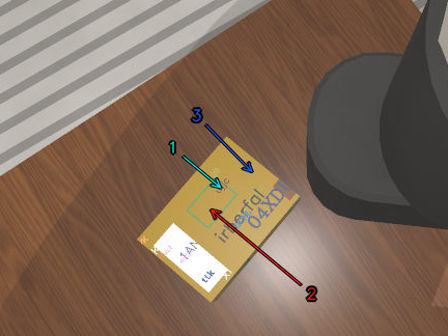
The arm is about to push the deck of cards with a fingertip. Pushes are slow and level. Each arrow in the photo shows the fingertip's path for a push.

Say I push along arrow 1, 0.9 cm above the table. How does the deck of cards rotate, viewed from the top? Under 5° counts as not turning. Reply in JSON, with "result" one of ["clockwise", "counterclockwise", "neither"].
{"result": "clockwise"}
